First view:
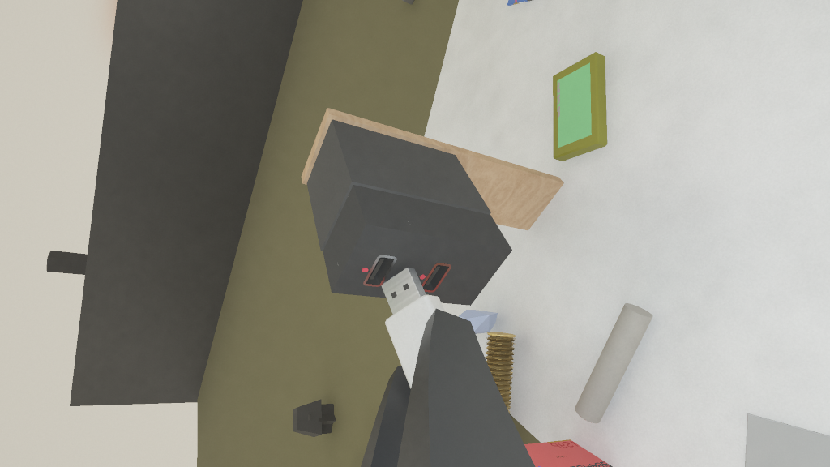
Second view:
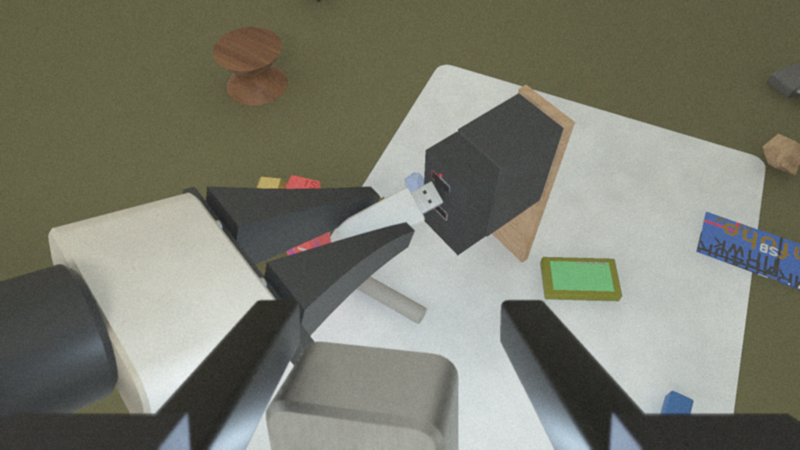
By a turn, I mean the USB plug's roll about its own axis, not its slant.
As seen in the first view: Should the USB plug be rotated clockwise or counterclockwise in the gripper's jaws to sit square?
Counterclockwise
